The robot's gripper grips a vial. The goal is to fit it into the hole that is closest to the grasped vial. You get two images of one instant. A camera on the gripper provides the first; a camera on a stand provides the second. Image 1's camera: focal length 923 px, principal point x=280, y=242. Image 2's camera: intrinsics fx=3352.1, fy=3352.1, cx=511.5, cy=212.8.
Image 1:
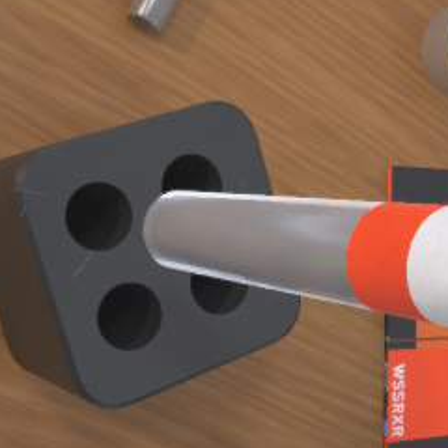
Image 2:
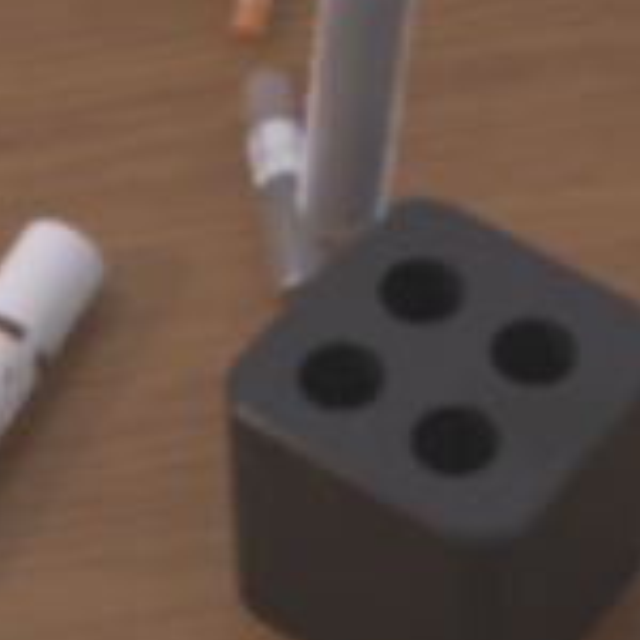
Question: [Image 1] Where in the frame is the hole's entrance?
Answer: x=99, y=216

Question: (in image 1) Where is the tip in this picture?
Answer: x=175, y=229

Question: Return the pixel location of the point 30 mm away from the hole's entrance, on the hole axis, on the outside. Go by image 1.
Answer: x=156, y=213

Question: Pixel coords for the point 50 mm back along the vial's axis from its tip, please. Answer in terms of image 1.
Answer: x=376, y=256

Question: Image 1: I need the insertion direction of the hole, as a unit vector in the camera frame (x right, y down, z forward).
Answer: [-0.49, -0.01, 0.87]

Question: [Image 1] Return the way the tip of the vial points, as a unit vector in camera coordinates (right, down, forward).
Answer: [-0.56, -0.07, 0.83]

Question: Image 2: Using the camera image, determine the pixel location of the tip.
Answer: x=340, y=209

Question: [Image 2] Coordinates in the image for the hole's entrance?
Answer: x=341, y=376

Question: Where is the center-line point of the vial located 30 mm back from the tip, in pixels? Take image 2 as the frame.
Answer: x=359, y=65

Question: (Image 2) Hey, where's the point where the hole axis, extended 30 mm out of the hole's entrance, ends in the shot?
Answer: x=339, y=248

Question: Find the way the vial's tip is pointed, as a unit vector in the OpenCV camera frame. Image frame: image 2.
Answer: [-0.12, 0.66, 0.74]

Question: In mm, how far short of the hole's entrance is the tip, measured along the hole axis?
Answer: 42.1 mm

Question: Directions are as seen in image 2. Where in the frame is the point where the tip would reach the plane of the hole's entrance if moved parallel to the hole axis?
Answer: x=343, y=392

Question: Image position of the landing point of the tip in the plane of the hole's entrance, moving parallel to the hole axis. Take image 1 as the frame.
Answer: x=92, y=229

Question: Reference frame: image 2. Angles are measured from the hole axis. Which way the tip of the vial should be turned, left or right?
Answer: It should be turned to the right.

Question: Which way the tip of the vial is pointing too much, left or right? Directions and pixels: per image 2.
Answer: It points too much to the left.

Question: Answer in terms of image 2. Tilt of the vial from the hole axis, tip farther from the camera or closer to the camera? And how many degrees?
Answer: farther, 1°

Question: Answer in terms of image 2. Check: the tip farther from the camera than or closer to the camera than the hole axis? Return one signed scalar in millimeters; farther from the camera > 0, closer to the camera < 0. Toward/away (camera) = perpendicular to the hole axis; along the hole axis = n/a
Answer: -3.1

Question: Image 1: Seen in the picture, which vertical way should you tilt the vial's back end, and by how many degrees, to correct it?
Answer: Up, 4°

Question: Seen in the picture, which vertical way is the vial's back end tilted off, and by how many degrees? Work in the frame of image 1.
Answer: Down, 4°
